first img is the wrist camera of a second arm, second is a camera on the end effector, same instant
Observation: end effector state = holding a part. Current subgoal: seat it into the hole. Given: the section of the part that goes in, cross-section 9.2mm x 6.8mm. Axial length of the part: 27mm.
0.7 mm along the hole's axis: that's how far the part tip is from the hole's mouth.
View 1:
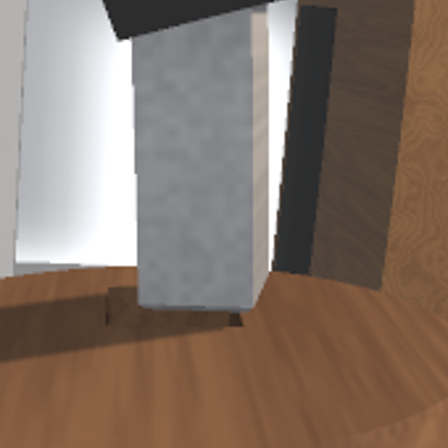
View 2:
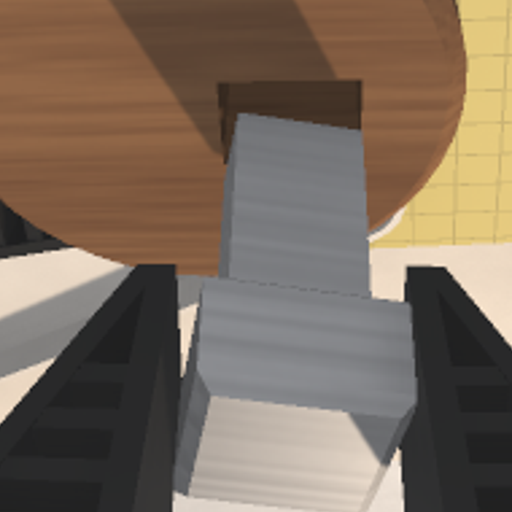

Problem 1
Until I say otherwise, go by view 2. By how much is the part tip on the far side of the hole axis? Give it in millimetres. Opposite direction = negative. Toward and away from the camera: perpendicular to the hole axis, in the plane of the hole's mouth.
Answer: 2
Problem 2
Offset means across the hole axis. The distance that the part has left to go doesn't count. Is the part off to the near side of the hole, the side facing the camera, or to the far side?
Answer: far
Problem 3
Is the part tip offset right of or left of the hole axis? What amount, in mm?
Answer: 0 mm
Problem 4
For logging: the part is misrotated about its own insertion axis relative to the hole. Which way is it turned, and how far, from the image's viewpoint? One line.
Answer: clockwise 12 degrees
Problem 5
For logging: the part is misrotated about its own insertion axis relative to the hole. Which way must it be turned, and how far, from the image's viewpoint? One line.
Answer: counterclockwise 12 degrees
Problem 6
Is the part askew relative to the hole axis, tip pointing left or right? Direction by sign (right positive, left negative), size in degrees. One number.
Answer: 0
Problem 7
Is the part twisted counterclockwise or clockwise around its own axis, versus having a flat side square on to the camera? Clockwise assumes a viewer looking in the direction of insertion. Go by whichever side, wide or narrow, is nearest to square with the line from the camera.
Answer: Clockwise
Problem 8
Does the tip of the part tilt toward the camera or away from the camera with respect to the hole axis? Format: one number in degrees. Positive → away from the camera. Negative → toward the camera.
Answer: 0
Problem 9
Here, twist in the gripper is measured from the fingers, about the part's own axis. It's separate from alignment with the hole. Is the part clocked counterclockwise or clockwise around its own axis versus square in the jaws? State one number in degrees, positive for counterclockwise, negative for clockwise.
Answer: -11
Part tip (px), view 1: (207, 293)
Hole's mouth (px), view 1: (171, 304)
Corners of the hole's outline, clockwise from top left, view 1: (108, 286), (229, 284), (243, 326), (104, 329)
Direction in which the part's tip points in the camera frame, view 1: [0.03, 0.91, 0.41]
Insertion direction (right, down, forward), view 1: [0.03, 0.91, 0.41]
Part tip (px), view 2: (292, 152)
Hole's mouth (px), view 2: (290, 123)
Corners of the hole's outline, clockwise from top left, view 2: (216, 82), (362, 79), (360, 163), (223, 164)
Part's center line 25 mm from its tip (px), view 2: (289, 426)
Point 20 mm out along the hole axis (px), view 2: (288, 331)
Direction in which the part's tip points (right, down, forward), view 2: [0.03, -0.72, 0.69]
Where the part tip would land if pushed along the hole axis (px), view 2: (292, 146)
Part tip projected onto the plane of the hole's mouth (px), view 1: (207, 304)
